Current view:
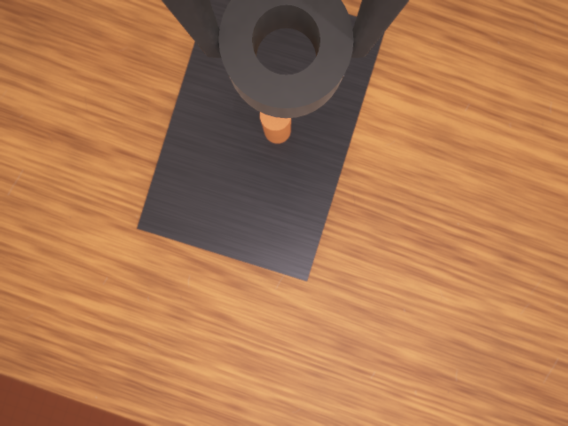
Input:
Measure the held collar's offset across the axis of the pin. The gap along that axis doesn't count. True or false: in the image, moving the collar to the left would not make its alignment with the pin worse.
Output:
True

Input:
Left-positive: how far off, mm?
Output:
-5.6 mm

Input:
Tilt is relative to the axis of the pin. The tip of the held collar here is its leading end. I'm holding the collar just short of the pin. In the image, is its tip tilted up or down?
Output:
Up

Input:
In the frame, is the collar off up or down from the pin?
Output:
down

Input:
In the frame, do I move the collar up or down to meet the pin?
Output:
up

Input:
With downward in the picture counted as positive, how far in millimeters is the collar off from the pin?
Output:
+1.1 mm
